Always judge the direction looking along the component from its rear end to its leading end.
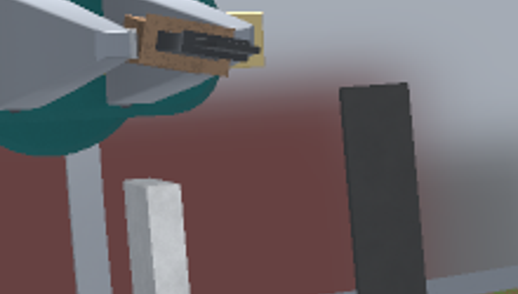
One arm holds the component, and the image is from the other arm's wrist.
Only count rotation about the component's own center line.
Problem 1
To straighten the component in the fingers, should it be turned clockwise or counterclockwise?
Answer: clockwise
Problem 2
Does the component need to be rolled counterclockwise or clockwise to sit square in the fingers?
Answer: clockwise
